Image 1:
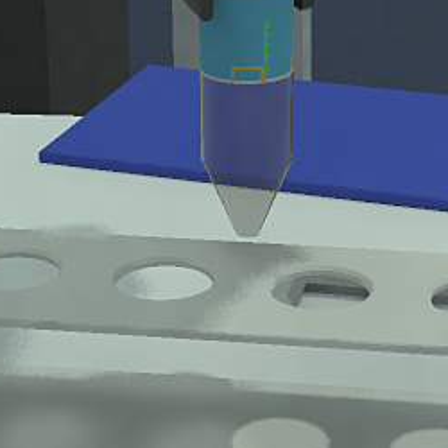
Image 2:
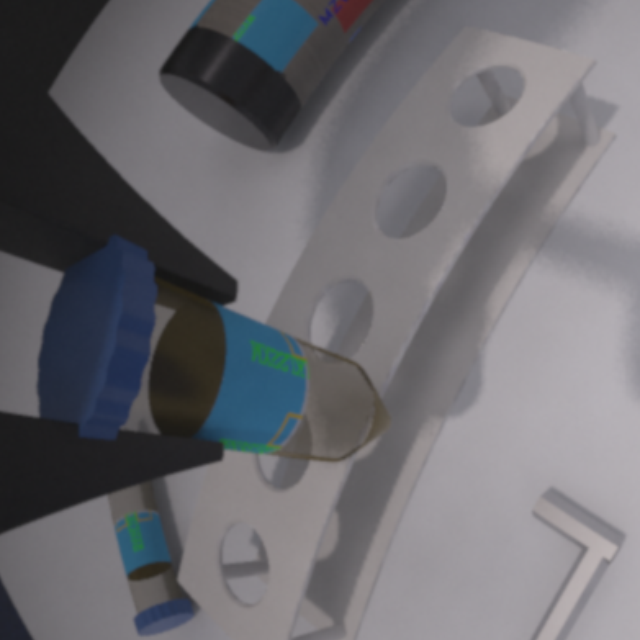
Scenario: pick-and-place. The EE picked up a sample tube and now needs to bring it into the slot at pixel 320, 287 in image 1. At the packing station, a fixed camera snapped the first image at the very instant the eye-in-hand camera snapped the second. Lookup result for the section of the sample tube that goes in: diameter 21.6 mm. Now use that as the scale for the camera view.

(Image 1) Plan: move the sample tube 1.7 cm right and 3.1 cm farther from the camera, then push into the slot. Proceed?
No. That move goes the wrong way. Shift the sample tube 1.7 cm right and 3.1 cm closer to the camera. Then slide it straight in.
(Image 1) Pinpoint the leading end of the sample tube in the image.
[247, 233]
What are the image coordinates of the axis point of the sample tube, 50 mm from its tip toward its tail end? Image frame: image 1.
[246, 32]
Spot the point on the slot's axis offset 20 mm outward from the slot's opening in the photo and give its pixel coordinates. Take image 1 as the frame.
[321, 204]
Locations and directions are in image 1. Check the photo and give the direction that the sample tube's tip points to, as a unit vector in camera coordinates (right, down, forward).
[0.01, 0.91, 0.41]
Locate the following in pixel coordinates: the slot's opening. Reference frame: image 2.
[280, 445]
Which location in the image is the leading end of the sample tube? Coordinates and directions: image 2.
[382, 421]
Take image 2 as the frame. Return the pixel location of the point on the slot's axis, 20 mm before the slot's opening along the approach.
[228, 437]
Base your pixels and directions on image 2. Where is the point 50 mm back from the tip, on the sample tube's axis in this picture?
[233, 383]
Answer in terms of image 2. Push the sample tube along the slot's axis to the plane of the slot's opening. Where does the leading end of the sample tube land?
[382, 421]
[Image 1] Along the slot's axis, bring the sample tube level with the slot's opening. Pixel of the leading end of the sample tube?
[247, 233]
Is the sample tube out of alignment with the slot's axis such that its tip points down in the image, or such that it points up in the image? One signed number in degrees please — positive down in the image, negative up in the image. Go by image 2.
0
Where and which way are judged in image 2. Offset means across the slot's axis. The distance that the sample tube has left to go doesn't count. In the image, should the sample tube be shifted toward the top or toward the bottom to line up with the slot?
Toward the bottom
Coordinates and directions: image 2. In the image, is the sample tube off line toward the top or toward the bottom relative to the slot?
Toward the top
